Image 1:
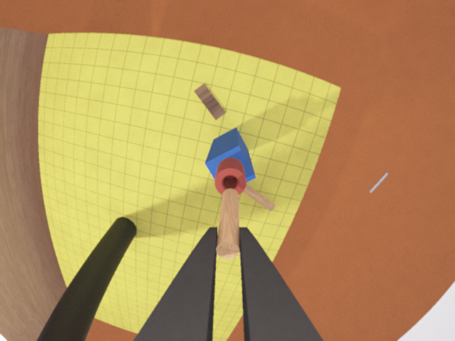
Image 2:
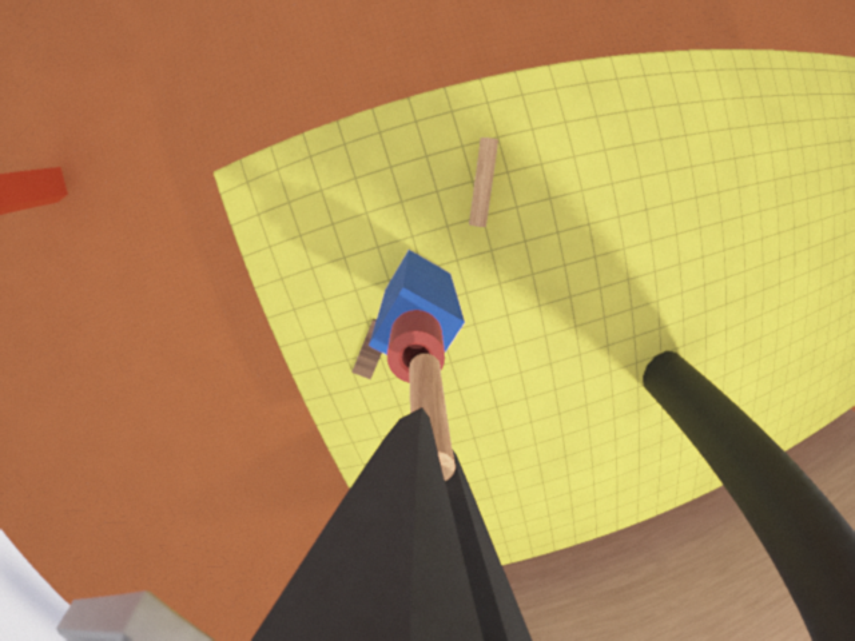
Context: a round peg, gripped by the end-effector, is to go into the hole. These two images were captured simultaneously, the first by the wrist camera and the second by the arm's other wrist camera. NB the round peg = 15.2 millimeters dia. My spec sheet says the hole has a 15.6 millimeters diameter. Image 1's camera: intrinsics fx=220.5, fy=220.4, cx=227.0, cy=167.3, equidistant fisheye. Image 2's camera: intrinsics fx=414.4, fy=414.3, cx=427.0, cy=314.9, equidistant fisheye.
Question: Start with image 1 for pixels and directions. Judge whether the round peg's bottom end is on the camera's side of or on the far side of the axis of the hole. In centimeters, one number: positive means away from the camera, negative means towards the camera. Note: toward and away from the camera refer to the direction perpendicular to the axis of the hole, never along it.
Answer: +0.56
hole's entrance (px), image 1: (230, 183)
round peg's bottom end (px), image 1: (230, 195)
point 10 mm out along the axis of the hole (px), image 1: (230, 187)
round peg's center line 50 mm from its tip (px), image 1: (228, 227)
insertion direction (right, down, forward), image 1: [0.02, -0.34, 0.94]
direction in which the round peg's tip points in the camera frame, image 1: [0.04, -0.36, 0.93]
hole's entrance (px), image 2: (415, 358)
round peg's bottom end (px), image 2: (424, 367)
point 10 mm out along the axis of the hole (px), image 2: (415, 366)
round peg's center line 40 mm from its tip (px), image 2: (428, 411)
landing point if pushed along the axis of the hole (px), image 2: (424, 353)
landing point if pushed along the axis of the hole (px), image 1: (230, 188)
